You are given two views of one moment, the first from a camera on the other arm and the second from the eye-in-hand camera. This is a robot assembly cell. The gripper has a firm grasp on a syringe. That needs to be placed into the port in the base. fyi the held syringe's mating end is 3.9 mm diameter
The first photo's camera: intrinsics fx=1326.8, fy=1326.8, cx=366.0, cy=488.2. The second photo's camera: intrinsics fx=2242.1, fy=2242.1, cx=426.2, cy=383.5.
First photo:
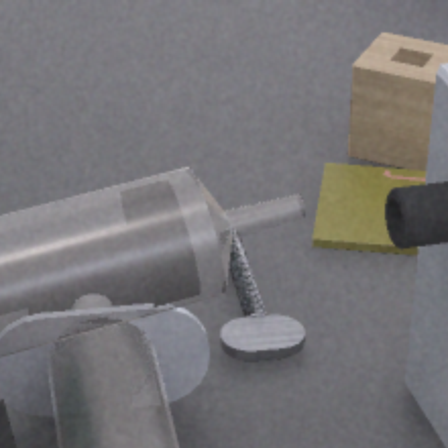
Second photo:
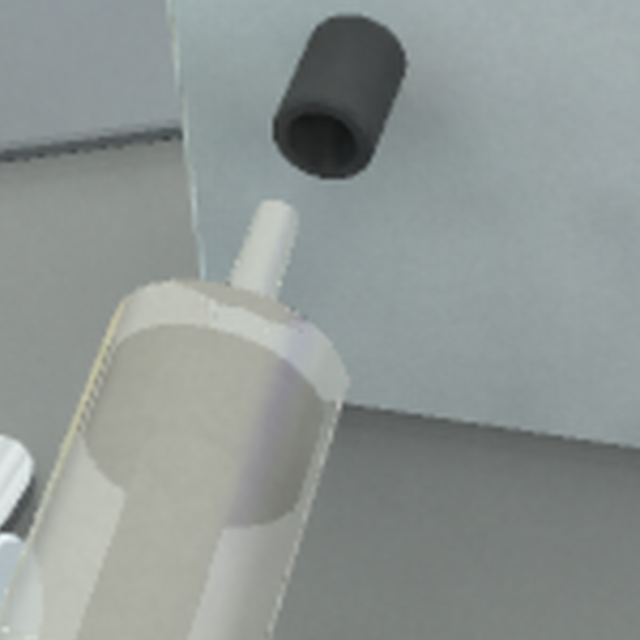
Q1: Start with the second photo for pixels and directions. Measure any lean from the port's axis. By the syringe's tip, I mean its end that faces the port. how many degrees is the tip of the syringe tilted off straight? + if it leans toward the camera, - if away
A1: +9°

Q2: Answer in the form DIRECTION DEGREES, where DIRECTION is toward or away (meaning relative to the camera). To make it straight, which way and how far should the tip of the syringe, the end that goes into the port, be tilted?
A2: away 9

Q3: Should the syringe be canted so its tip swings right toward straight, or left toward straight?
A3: Right

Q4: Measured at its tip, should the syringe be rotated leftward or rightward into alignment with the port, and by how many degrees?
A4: Rightward, 3°

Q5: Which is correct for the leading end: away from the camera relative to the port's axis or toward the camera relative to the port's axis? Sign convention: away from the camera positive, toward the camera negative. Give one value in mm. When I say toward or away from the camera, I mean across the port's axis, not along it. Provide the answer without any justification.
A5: -4.2

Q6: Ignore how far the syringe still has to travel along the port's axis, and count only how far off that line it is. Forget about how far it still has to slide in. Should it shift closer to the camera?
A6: No
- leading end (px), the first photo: (301, 205)
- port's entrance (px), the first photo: (394, 219)
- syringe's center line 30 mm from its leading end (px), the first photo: (81, 265)
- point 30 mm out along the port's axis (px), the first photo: (183, 246)
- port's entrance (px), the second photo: (321, 141)
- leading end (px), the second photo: (278, 214)
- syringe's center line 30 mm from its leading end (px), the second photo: (160, 556)
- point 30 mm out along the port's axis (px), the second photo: (211, 406)
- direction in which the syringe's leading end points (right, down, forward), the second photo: [0.22, -0.79, 0.56]
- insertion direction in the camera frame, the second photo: [0.23, -0.69, 0.69]
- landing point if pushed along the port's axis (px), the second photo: (327, 99)
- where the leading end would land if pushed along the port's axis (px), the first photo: (399, 193)

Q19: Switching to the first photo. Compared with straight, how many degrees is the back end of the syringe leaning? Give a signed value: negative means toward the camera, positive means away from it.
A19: +5°

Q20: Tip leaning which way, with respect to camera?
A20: Toward the camera.
